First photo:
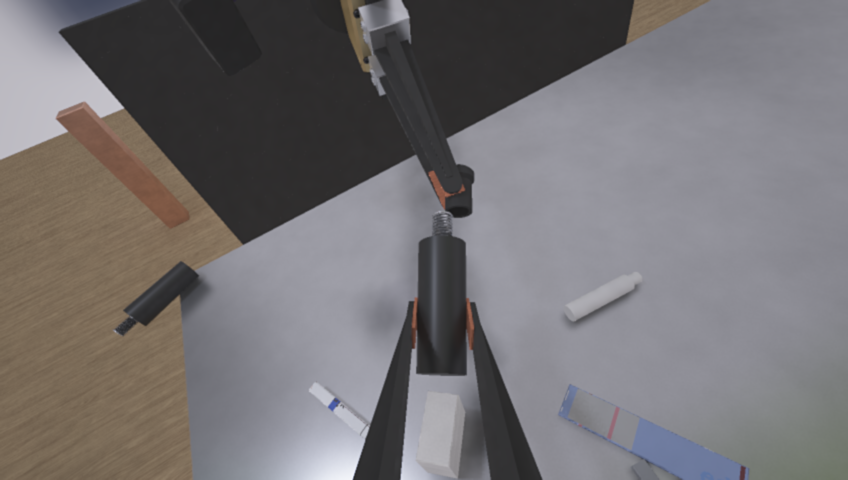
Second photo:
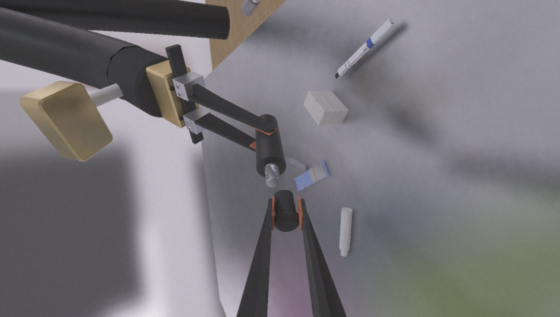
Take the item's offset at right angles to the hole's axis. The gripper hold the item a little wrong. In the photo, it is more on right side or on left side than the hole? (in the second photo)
Left side

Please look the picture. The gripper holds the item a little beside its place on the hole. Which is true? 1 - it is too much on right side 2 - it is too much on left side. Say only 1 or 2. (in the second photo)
2

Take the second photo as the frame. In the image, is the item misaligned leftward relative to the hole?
Yes

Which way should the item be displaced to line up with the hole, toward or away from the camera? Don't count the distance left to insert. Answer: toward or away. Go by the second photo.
away

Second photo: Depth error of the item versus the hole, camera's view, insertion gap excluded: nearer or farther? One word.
nearer
